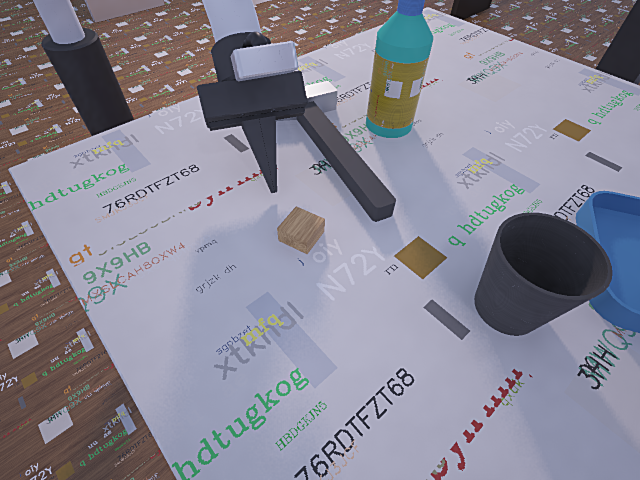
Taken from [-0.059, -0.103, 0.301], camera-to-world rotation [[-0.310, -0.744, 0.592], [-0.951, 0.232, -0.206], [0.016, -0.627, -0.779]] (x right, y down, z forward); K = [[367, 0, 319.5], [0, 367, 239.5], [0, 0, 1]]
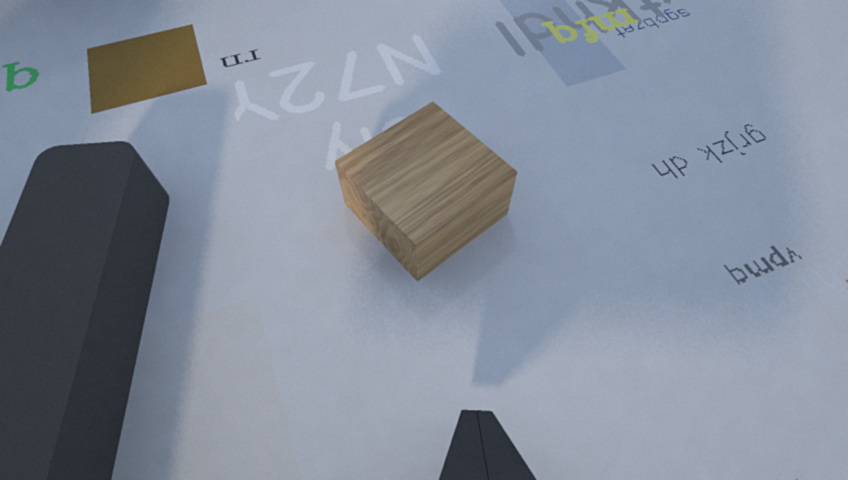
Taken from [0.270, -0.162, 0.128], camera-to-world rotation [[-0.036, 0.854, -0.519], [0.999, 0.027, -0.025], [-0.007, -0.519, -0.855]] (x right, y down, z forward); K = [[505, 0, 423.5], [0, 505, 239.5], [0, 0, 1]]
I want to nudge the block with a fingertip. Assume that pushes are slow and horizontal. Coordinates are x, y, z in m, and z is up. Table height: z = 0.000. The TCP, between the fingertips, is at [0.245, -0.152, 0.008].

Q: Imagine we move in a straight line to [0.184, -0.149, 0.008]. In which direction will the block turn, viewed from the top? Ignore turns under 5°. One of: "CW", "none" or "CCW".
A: CCW
